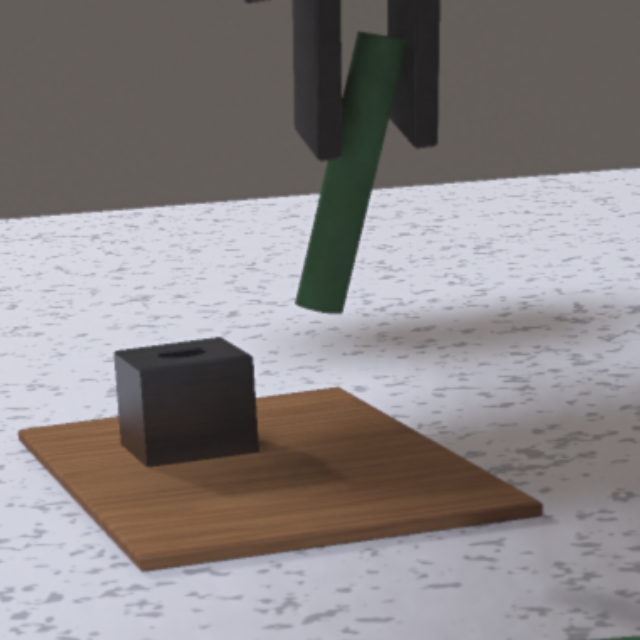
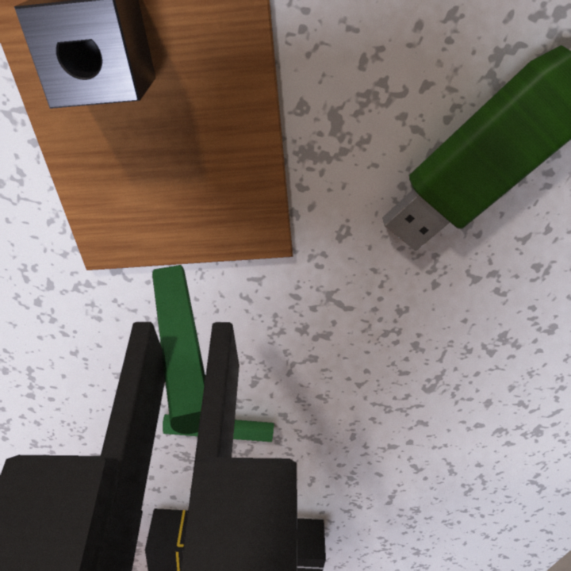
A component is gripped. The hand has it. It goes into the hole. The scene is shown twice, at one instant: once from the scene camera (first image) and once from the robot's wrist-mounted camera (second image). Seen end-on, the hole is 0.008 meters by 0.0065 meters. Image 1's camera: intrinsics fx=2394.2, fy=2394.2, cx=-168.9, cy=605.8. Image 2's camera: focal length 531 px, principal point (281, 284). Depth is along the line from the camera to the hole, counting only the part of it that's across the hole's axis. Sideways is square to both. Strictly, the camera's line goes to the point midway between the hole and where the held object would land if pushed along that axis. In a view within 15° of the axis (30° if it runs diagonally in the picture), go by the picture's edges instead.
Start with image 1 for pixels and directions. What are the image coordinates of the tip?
(318, 307)
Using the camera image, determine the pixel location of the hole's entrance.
(181, 352)
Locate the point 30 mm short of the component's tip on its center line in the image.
(367, 100)
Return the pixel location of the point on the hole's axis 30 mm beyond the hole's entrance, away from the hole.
(168, 167)
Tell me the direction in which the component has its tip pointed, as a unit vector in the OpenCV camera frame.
[-0.16, 0.93, 0.33]
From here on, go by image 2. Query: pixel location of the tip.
(168, 274)
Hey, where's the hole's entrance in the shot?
(79, 56)
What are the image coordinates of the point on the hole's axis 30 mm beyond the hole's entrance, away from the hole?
(13, 109)
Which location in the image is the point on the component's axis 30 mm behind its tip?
(185, 378)
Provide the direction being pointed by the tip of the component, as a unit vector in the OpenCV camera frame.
[-0.25, -0.63, 0.74]
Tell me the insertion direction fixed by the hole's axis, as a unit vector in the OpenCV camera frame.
[0.01, -0.60, 0.80]
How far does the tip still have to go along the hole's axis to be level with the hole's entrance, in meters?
0.0124 m
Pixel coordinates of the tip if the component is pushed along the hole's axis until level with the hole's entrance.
(178, 243)
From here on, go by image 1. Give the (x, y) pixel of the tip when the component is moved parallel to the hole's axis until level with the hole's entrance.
(323, 391)
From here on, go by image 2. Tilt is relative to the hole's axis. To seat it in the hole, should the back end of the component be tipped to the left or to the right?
left
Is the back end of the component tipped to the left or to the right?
right
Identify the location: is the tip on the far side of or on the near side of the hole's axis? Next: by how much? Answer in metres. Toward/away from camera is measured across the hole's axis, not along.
Far side, 0.0260 m
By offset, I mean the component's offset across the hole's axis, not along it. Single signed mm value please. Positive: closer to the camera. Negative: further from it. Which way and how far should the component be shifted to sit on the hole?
26.0
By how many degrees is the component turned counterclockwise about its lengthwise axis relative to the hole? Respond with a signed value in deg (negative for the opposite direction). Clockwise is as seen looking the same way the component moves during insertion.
-4
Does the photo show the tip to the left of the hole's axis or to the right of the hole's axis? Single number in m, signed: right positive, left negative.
+0.0353
